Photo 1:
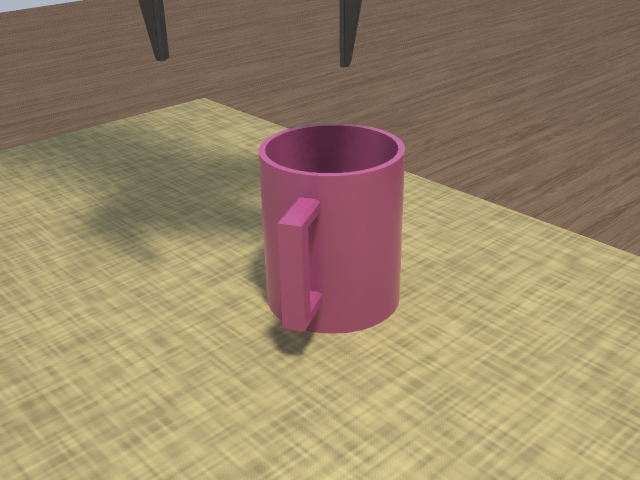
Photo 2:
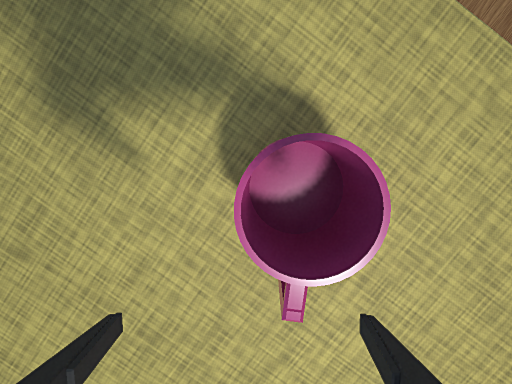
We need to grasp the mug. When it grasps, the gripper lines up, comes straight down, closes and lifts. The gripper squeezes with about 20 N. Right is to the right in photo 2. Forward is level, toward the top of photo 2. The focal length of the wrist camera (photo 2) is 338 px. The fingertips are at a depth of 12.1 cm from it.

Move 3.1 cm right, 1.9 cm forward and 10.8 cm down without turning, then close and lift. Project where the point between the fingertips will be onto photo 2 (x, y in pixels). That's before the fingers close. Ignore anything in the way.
[298, 211]

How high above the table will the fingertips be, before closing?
3.7 cm

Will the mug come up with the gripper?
Yes
